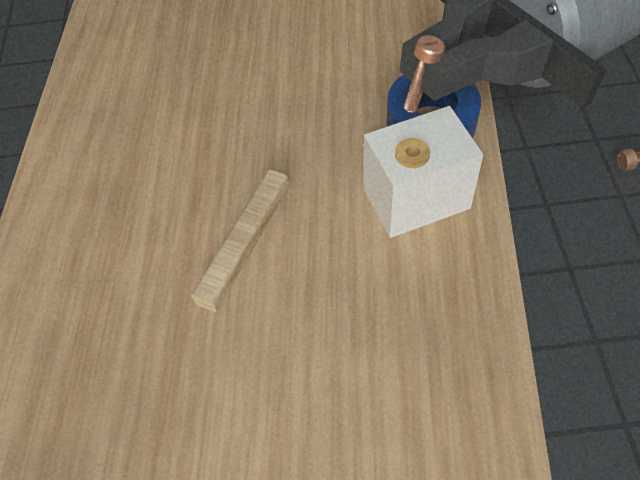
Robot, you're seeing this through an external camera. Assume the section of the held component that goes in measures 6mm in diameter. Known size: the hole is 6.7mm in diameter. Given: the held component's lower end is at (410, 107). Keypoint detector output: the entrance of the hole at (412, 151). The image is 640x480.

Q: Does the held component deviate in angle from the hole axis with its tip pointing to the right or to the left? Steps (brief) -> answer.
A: Tip at (410, 107)
30 mm back along its center line: (428, 52)
If it were straight, that would be at (415, 55)
The difference has a component of 13.1 px to the right
At about 2.51 px/mm, that's 13.1 / 2.51 = 5.2 mm
Its back end leans asin(5.2 / 30) = 10° that way, so its tip points to the left
Final answer: left
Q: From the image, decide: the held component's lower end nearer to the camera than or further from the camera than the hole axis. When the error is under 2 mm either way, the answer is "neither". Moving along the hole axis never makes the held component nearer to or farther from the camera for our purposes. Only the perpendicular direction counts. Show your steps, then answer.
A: Tip at (410, 107), hole at (412, 151)
Gap along the axis ≈ 27.7 mm
Pushed straight in, it lands at (406, 148)
Its miss has a component of 2.0 px further from the camera
Scale that way ≈ 1.64 px/mm
Offset = 2.0 / 1.64 = 1.2 mm
Final answer: neither
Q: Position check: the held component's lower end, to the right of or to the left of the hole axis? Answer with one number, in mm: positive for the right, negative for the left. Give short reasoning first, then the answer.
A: Tip at (410, 107), hole at (412, 151)
Gap along the axis ≈ 27.7 mm
Pushed straight in, it lands at (406, 148)
Its miss has a component of 5.9 px to the left
Scale that way ≈ 2.14 px/mm
Offset = 5.9 / 2.14 = 2.8 mm
Final answer: -2.8
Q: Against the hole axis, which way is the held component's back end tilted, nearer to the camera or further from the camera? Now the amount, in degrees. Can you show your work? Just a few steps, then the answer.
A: Tip at (410, 107)
30 mm back along its center line: (428, 52)
If it were straight, that would be at (415, 55)
The difference has a component of 4.7 px further from the camera
At about 1.73 px/mm, that's 4.7 / 1.73 = 2.7 mm
Its back end leans asin(2.7 / 30) = 5° that way, so its tip points nearer to the camera
Final answer: 5° further
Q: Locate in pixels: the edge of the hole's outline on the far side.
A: (413, 145)
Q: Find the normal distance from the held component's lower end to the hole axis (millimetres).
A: 3.0
